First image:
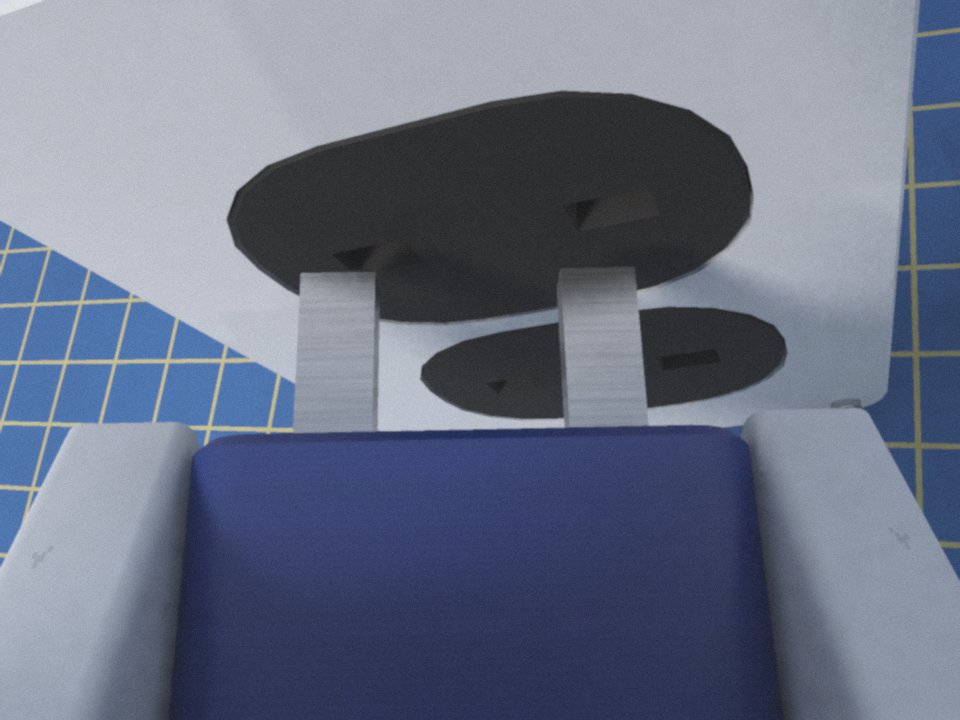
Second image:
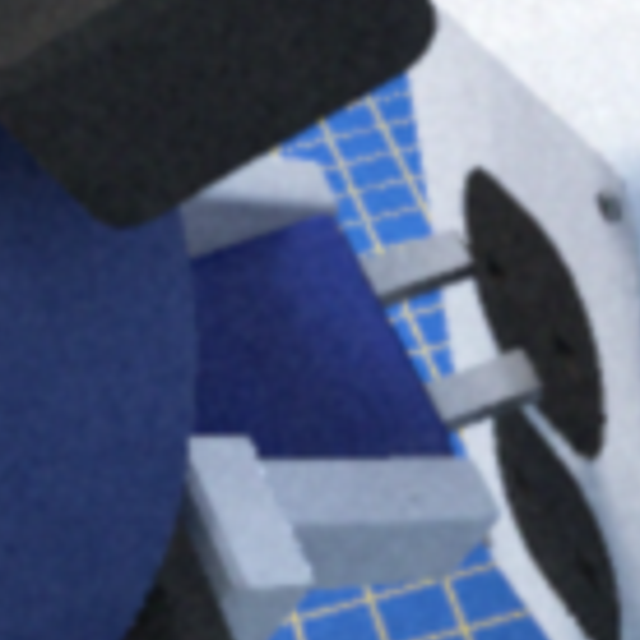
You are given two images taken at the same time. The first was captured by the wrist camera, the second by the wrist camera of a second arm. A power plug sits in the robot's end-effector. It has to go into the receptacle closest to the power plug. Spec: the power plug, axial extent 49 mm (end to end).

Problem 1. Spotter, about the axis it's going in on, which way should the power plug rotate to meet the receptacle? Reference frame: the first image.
Counterclockwise
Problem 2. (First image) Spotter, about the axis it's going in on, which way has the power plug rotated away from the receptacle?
Clockwise
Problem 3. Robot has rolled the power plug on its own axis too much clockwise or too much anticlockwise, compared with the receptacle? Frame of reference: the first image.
clockwise
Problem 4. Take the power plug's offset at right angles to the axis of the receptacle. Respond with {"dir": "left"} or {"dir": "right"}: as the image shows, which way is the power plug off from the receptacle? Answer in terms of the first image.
{"dir": "left"}
